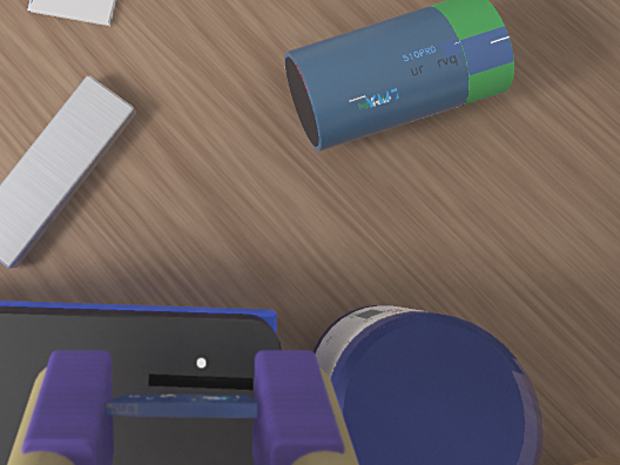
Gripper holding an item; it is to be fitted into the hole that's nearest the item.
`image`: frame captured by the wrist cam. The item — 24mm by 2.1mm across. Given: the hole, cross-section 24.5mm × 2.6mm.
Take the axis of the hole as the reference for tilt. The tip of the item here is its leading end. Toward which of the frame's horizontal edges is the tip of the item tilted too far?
Toward the bottom edge
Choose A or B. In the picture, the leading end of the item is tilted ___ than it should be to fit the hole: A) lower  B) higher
A
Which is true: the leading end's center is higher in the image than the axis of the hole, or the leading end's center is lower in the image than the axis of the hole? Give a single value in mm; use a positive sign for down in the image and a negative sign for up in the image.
0.1
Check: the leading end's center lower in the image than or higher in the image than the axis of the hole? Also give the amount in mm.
0.1 mm lower
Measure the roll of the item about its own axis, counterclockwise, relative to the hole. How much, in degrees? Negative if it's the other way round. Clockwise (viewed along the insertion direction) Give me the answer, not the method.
1
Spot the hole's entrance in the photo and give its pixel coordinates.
(201, 382)
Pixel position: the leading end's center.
(188, 400)
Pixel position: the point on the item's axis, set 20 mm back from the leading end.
(184, 405)
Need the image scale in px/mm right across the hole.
4.3
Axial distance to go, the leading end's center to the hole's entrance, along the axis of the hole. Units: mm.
Hard to tell from nearly end-on: about 20 to 38 mm. A side view would help.
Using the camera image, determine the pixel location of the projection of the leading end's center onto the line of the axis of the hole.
(194, 400)
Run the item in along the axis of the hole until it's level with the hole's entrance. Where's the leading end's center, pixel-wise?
(195, 382)
